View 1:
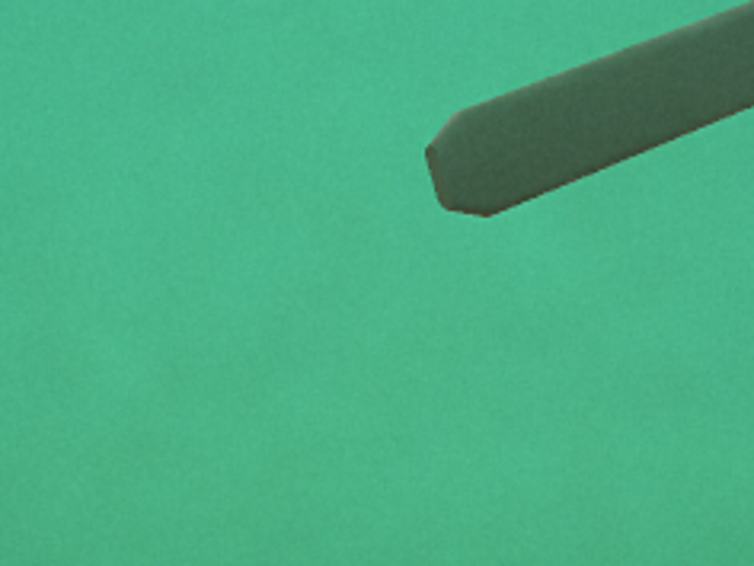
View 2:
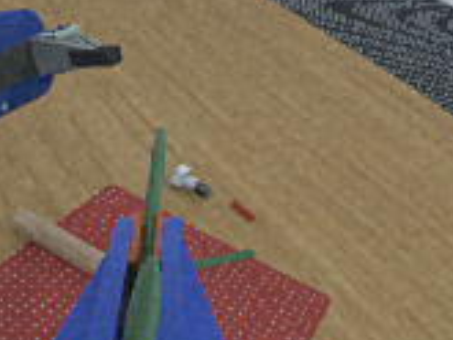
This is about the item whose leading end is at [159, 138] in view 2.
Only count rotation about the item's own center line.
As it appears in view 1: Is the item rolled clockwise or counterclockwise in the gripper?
Counterclockwise
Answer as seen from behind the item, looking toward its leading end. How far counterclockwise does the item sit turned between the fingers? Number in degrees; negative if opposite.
-13
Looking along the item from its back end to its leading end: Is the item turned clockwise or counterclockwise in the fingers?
Clockwise
